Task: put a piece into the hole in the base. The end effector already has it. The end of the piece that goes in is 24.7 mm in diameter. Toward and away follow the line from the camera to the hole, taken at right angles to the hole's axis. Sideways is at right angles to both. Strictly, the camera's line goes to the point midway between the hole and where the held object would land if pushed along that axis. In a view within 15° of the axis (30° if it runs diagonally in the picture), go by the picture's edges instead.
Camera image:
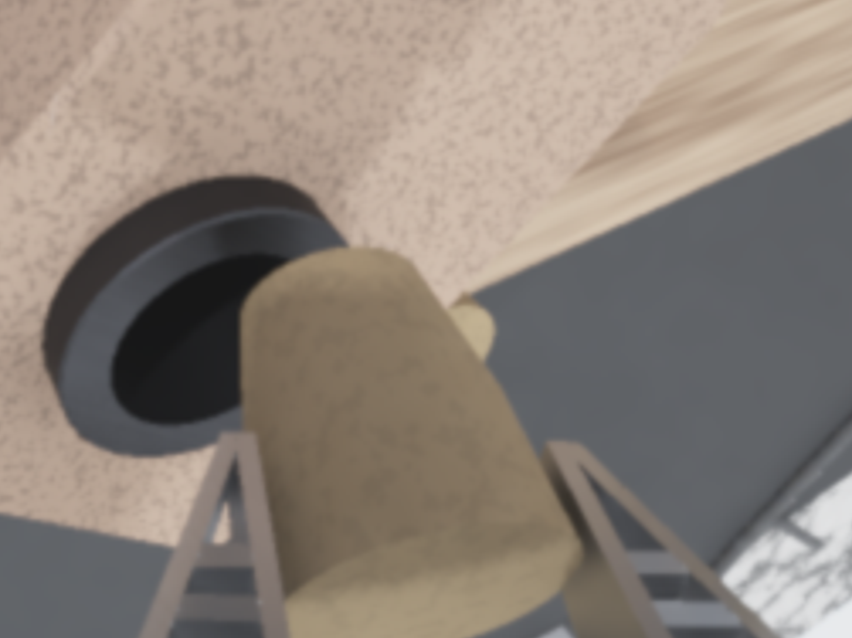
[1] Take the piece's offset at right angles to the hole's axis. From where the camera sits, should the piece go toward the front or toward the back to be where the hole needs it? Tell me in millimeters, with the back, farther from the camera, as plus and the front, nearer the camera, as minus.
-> +4.7 mm
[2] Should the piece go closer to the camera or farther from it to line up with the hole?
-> Farther
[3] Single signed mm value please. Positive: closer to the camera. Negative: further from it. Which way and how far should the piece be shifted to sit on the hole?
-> -4.7
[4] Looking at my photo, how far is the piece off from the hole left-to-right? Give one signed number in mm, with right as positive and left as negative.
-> +12.3 mm
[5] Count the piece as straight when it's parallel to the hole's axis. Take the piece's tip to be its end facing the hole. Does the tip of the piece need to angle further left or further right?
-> Further left
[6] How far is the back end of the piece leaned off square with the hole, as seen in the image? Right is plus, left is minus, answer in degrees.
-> -16°
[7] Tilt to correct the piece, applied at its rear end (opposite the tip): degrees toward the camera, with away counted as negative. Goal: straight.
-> 2°
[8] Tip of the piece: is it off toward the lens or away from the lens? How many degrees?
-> Toward the lens, 2°
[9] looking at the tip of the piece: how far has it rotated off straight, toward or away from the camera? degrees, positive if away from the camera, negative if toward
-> -2°
